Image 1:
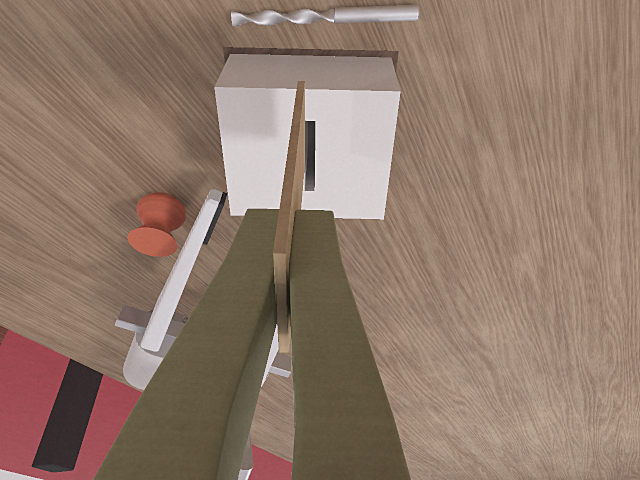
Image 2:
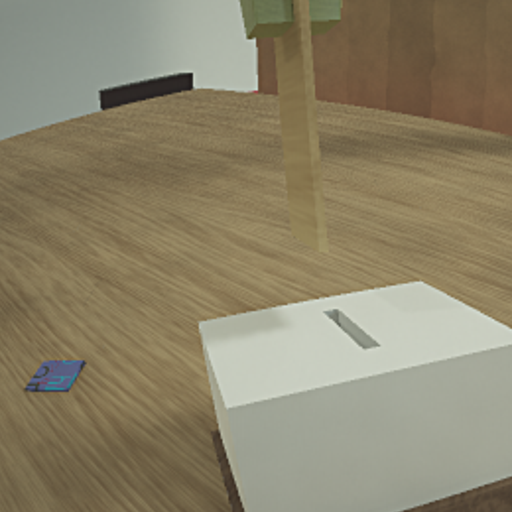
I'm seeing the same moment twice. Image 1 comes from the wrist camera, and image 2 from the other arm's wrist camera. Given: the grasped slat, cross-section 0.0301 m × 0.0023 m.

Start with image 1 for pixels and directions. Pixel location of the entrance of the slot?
[309, 157]

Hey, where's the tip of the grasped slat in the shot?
[301, 123]

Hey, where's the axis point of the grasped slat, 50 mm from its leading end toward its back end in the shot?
[292, 210]

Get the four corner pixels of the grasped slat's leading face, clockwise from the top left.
[297, 80], [305, 80], [305, 162], [298, 162]

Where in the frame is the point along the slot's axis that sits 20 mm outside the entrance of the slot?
[307, 185]

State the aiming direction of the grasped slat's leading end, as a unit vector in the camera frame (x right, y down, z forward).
[0.03, -0.64, 0.76]

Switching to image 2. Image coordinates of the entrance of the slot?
[349, 327]

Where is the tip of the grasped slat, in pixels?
[308, 243]

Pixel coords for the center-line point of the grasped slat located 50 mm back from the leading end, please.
[292, 59]

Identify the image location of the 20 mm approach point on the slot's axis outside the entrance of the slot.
[342, 247]

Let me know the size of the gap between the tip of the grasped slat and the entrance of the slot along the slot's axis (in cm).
1.77 cm

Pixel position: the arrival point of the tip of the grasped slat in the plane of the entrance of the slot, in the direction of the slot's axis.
[314, 304]

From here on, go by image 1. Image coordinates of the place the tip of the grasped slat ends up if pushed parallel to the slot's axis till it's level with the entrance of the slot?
[304, 102]

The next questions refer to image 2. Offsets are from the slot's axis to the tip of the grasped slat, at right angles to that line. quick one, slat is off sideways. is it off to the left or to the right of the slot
to the left

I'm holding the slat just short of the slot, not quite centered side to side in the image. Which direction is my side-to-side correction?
Rightward.

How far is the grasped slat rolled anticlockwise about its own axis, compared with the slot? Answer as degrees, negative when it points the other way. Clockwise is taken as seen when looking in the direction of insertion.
0

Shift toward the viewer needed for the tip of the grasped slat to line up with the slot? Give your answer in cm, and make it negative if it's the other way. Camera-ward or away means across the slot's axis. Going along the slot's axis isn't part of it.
2.20

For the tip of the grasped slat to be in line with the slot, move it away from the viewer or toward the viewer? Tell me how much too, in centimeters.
Toward, 2.20 cm

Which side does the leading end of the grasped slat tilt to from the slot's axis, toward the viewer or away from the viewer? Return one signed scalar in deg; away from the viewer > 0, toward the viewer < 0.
0

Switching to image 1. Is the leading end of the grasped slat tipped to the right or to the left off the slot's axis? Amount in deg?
0°
